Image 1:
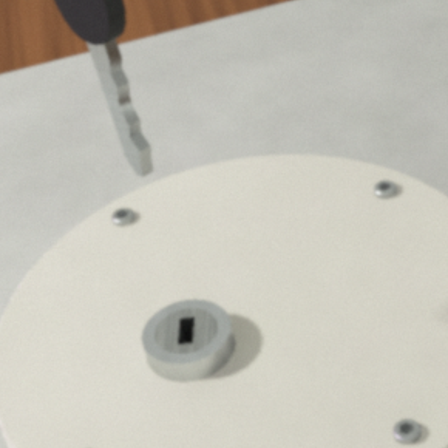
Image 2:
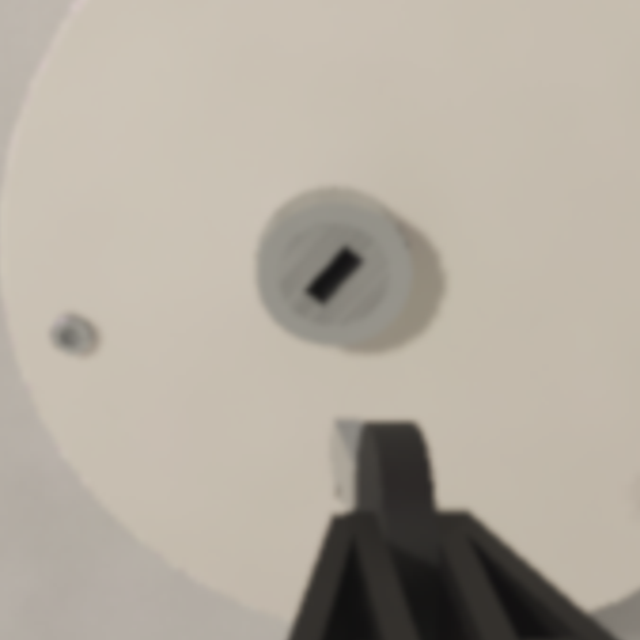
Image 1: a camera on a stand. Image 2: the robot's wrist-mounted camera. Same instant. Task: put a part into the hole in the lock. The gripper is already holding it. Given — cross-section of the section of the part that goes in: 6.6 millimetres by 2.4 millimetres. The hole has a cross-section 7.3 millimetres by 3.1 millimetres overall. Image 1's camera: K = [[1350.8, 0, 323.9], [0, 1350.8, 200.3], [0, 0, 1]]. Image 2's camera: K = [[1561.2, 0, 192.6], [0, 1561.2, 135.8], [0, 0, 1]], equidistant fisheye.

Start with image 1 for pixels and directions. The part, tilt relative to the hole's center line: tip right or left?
right
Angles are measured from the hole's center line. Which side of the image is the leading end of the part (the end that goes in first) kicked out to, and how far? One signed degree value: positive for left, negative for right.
-4°
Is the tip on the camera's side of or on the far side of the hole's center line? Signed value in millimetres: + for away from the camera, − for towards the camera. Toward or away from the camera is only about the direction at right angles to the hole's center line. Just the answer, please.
-0.2
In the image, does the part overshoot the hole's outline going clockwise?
No.
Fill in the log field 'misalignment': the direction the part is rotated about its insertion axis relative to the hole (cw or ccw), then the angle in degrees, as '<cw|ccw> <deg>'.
ccw 39
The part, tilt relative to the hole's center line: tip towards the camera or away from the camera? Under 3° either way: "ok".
towards
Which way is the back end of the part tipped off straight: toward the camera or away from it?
The back end is tipped away from the camera.
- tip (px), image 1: [145, 173]
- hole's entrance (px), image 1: [186, 330]
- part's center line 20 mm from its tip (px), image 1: [110, 69]
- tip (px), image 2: [343, 447]
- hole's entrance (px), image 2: [334, 275]
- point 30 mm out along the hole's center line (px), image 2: [342, 396]
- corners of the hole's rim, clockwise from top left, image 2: [344, 244], [365, 260], [323, 306], [302, 290]
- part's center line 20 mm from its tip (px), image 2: [367, 507]
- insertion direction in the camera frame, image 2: [0.06, -0.30, 0.95]
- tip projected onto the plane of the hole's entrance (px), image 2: [332, 276]
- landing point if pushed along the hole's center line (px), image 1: [186, 331]
